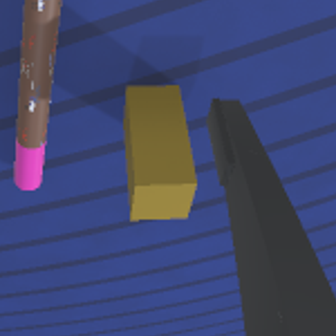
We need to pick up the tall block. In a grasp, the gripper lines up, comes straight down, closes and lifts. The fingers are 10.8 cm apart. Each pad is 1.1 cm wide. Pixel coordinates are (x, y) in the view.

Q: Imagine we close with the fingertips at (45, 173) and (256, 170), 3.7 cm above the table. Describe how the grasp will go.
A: It's held firmly, and lifts cleanly.
